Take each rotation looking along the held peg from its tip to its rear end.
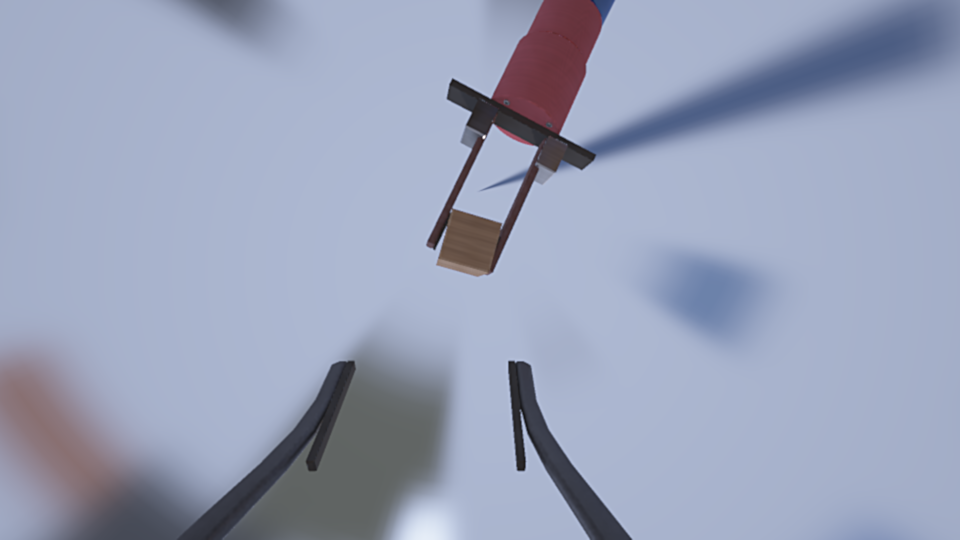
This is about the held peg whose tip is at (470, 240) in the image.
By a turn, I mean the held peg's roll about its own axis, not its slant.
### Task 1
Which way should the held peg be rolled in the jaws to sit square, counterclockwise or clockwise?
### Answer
clockwise
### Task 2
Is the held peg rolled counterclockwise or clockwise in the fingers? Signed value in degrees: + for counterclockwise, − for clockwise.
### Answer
9.6
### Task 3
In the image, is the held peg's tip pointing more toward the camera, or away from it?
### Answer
toward
